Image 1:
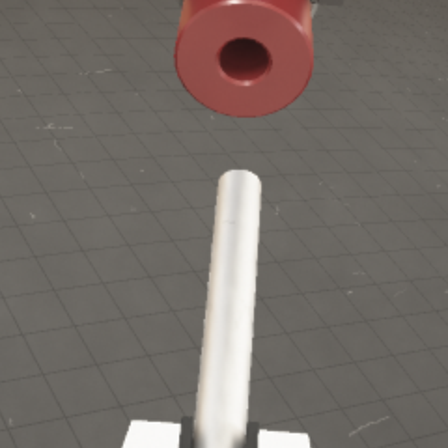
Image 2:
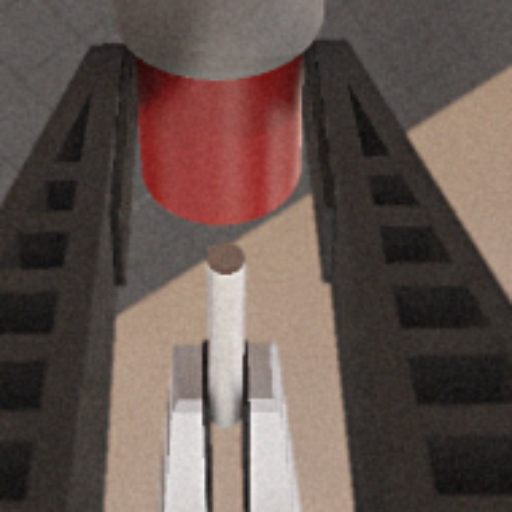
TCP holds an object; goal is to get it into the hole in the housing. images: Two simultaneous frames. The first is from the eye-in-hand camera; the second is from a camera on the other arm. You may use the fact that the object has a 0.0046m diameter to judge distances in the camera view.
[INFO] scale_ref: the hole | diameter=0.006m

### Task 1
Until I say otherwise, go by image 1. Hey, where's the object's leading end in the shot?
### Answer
(239, 185)

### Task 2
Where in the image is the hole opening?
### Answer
(243, 61)

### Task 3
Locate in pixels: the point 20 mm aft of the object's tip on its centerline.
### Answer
(228, 329)

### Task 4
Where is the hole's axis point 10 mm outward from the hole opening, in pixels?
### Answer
(240, 103)

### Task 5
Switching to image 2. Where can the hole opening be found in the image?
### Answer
(220, 167)

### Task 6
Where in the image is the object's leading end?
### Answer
(225, 258)

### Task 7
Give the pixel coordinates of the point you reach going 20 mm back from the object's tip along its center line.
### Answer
(225, 342)

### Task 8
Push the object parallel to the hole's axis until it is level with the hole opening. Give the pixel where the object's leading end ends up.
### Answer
(224, 138)

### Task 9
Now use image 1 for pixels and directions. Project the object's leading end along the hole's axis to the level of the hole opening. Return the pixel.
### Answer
(245, 91)

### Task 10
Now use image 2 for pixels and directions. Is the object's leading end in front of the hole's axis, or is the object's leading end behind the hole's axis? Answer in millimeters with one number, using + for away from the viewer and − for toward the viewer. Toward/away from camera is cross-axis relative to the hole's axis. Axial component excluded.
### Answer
+4.2

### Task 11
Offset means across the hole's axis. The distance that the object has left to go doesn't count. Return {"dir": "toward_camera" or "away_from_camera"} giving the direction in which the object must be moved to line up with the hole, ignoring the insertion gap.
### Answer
{"dir": "toward_camera"}

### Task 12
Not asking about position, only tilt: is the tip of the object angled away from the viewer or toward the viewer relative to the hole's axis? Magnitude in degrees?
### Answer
toward, 6 degrees

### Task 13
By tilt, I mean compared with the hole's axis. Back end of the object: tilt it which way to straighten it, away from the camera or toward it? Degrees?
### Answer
Toward the camera, 6°
